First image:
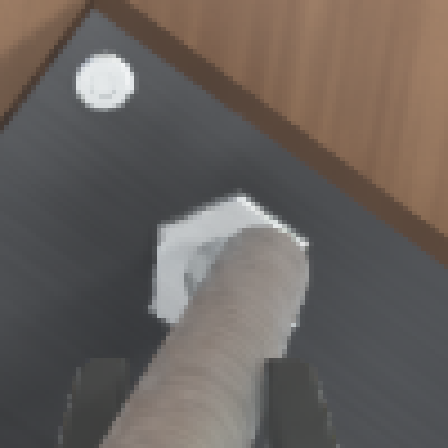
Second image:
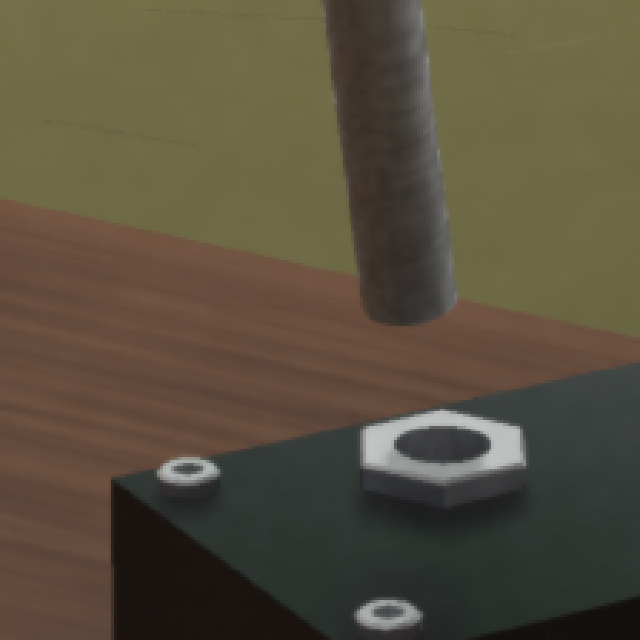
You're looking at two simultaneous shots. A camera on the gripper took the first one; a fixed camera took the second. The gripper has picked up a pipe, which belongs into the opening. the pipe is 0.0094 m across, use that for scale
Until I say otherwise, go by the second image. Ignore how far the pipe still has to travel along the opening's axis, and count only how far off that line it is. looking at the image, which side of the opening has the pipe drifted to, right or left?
left
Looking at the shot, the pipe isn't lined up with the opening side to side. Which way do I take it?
Right
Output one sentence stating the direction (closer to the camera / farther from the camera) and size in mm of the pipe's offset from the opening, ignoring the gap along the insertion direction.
The pipe is 4.5 mm farther from the camera.
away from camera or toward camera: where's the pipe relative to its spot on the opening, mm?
away from camera, 4.5 mm
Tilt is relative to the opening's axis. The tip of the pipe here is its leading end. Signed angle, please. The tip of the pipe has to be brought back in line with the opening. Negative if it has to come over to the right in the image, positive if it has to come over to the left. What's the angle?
6.8°
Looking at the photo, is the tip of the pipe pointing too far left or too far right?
It's pointing too far right.
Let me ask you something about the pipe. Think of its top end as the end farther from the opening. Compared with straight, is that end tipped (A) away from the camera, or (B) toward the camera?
B
